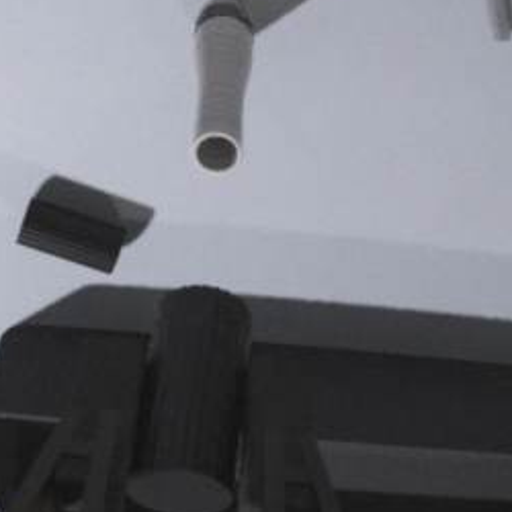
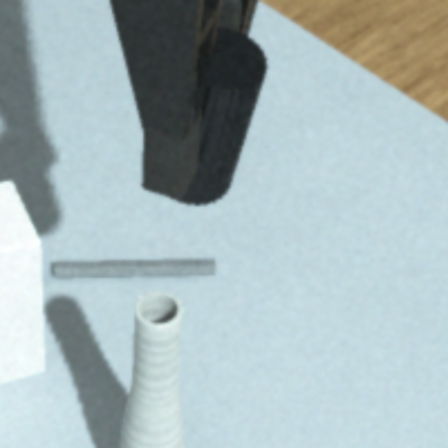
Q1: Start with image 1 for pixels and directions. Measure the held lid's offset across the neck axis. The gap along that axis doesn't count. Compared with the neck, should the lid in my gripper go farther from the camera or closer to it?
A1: It should go closer to the camera.
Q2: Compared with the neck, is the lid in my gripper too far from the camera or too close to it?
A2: It's too far from the camera.
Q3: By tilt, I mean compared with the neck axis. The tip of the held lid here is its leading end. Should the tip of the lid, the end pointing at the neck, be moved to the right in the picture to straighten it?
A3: No
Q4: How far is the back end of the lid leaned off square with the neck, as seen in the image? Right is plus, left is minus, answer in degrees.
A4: -3°
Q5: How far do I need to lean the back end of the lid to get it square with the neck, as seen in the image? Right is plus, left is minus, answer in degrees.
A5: 3°
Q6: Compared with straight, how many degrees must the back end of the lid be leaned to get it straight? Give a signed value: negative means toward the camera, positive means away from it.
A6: -9°
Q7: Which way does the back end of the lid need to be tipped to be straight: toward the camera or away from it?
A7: The back end needs to be tipped toward the camera.
